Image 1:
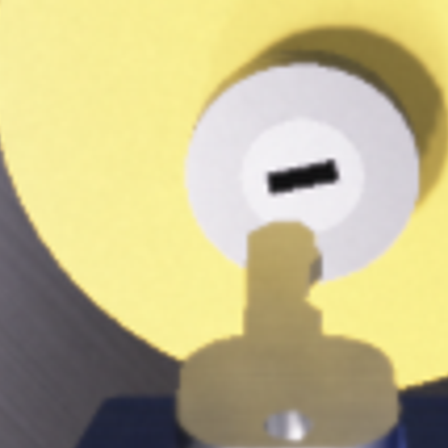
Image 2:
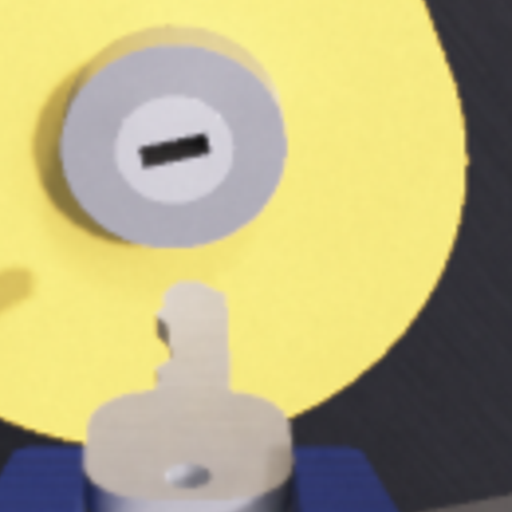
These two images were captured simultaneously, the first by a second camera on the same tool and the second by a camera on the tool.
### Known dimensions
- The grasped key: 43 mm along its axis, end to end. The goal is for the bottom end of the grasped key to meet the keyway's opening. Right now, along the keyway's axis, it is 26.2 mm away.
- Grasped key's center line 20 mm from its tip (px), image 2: [188, 385]
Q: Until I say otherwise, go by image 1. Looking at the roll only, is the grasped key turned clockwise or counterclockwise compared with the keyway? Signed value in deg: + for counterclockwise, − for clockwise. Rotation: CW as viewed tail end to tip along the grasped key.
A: -13
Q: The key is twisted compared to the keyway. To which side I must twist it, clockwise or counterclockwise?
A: Counterclockwise
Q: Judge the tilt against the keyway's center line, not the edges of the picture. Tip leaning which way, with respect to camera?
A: Toward the camera.
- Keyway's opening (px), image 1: [302, 177]
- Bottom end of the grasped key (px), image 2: [188, 293]
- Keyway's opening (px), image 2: [174, 150]
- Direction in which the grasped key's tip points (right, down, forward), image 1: [0.00, -0.49, 0.87]
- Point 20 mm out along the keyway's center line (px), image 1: [299, 245]
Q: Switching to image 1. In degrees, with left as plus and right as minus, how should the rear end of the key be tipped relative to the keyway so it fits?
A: +2°
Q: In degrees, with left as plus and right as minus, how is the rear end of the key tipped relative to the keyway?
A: -2°
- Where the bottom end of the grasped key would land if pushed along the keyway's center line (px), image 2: [183, 181]
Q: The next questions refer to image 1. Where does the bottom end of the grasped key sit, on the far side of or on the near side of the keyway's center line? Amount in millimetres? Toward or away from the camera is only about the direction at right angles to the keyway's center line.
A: Near side, 4 mm
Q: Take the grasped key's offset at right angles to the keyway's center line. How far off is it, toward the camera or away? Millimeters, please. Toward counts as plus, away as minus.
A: +4 mm
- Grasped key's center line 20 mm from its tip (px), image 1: [288, 329]
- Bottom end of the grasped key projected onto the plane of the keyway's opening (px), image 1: [293, 143]
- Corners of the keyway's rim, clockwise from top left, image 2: [137, 147], [206, 132], [211, 153], [143, 169]
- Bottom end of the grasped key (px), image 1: [288, 231]
